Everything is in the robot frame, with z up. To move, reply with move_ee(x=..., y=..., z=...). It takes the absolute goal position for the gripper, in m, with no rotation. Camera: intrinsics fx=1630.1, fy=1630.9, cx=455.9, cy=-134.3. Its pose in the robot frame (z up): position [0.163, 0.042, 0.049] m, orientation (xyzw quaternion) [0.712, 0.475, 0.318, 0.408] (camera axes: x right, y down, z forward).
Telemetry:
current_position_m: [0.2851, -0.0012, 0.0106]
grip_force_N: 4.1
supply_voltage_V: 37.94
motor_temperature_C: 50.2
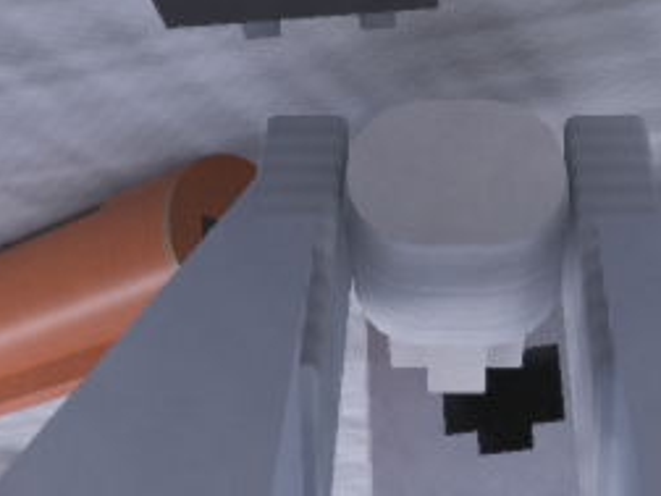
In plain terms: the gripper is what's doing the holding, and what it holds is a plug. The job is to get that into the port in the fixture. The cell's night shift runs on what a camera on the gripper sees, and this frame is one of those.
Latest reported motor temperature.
50.2 C

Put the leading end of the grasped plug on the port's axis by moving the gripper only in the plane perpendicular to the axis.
move_ee(x=0.2851, y=-0.0011, z=0.0140)

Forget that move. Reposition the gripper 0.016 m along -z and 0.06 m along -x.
move_ee(x=0.2251, y=-0.0012, z=-0.0054)
